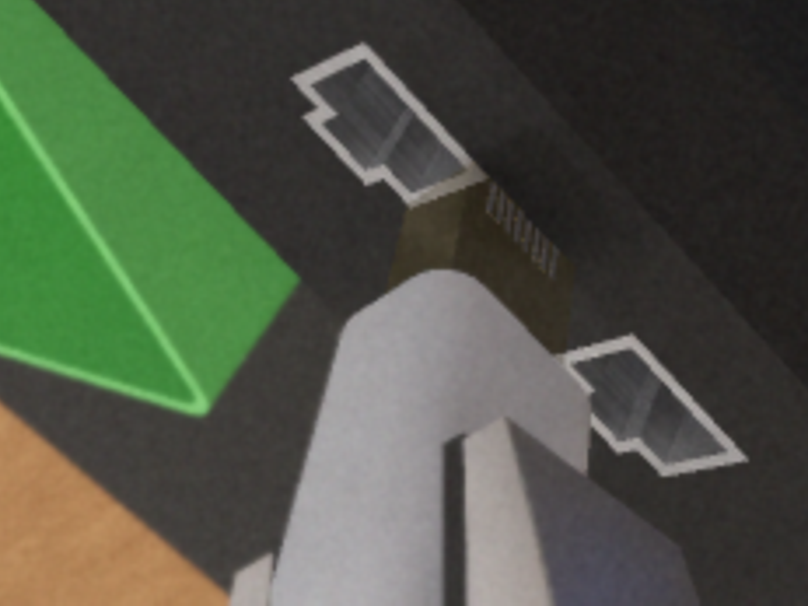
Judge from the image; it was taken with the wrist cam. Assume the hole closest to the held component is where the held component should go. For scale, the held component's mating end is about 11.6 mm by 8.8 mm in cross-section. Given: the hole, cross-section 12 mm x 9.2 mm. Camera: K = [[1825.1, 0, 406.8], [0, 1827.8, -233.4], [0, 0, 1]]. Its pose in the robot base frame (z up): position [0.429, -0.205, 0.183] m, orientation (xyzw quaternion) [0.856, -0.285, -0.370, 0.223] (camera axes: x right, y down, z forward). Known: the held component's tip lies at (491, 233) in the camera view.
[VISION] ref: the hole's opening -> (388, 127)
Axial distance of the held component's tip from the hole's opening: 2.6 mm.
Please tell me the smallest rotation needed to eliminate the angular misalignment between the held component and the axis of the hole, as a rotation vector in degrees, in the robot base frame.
[-2, -21, 0]

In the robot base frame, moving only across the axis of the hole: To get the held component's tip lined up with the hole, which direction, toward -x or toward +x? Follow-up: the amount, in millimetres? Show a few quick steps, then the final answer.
Move to the right ≈ -10.7 mm, along [0.42, -0.91, -0.06]
Move away from the viewer ≈ -1.0 mm, along [-0.90, -0.42, 0.12]
x: -10.7 × 0.42 + -1.0 × -0.9 = -3.6 mm
Answer: -x, 3.6 mm

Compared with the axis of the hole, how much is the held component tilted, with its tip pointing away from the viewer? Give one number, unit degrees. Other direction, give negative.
19

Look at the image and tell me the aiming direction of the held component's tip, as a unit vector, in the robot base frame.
[-0.48, 0.03, -0.87]

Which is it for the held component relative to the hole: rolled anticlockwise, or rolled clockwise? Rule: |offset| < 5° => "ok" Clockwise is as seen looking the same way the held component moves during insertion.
ok

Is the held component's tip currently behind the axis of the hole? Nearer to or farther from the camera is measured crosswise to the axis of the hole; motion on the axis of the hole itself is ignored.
yes

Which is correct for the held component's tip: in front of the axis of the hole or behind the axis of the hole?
behind

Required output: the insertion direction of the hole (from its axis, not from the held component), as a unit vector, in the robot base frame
[-0.13, 0.00, -0.99]
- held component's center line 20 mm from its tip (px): (457, 423)
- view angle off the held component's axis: 37°
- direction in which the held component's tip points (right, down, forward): [0.15, -0.38, 0.91]
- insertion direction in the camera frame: [0.43, -0.54, 0.72]
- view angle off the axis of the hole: 53°
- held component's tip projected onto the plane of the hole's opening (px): (505, 208)
